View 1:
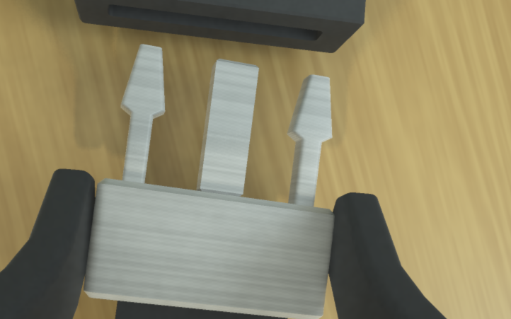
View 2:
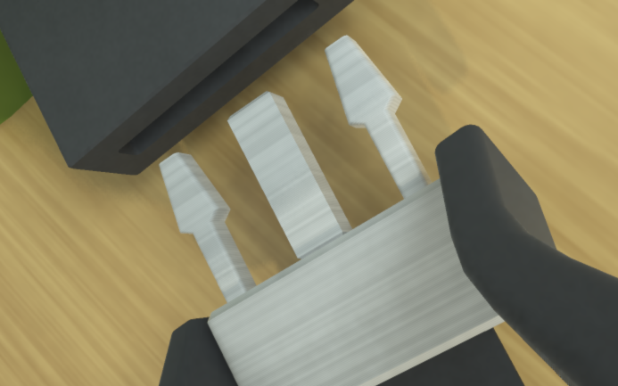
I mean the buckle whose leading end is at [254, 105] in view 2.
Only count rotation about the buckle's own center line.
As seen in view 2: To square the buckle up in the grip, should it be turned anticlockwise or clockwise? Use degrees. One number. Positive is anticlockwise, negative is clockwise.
6.1
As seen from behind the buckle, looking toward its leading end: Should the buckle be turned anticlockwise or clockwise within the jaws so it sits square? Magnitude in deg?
6.1 degrees anticlockwise
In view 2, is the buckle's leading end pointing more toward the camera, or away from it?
Away
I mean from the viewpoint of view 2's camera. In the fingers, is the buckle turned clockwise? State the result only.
Yes
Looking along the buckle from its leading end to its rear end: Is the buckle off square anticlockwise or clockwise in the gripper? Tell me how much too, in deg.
6.1 degrees anticlockwise
